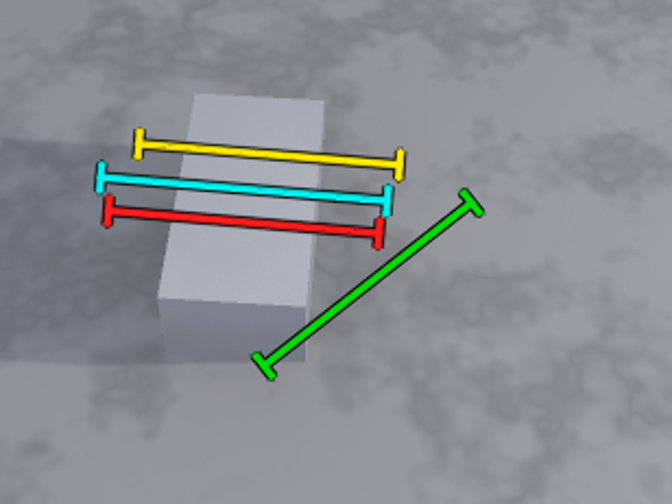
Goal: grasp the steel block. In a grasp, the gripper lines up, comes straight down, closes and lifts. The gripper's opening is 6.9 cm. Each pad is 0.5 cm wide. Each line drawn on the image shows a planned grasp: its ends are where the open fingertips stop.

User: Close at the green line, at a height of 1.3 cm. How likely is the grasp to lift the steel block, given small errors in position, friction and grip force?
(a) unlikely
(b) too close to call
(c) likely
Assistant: a
